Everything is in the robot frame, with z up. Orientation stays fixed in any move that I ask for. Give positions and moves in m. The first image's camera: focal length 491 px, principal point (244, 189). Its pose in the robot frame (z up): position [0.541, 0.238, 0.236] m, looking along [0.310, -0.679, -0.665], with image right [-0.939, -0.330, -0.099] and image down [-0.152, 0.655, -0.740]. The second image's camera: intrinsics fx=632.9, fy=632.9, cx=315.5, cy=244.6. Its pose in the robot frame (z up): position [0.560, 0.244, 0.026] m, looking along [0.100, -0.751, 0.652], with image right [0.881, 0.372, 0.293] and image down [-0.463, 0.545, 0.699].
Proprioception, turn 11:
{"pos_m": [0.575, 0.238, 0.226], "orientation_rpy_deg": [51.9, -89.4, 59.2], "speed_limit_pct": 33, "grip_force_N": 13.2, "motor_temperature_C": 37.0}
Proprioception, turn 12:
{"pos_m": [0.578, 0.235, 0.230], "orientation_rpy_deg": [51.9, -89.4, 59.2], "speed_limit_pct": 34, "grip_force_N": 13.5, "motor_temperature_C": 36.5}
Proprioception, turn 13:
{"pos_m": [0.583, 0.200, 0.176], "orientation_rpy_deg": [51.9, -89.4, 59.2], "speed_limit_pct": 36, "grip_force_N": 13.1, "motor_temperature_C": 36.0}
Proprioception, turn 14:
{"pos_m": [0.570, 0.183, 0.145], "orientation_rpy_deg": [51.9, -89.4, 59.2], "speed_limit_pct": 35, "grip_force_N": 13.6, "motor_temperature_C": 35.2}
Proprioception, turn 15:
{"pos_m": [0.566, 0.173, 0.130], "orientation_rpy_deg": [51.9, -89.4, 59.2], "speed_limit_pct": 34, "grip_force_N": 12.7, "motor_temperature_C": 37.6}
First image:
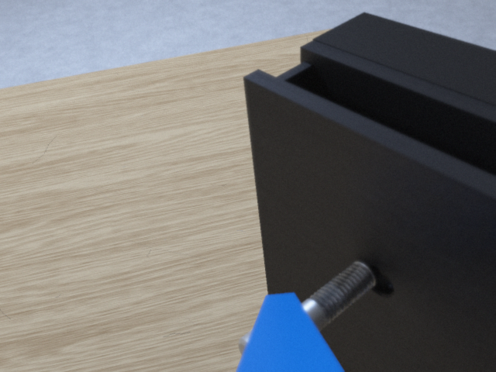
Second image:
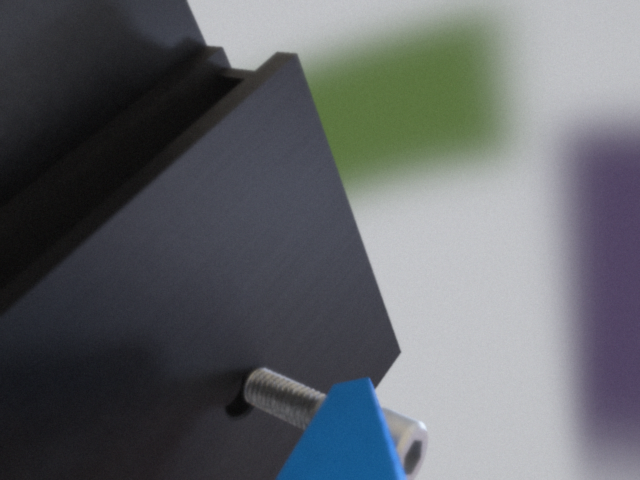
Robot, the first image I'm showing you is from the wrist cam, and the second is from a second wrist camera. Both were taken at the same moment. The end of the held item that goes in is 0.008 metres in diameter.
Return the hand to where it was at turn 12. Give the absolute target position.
[0.578, 0.235, 0.230]

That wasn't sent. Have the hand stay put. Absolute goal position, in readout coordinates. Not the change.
[0.566, 0.173, 0.130]

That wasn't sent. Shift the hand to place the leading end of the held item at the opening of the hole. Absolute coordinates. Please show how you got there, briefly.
Now at [0.566, 0.173, 0.130]
Move by [-0.004, 0.002, 0.000]
x: 0.566 - 0.004 = 0.562
y: 0.173 + 0.002 = 0.175
z: 0.130 + 0.000 = 0.130
Answer: [0.562, 0.175, 0.130]
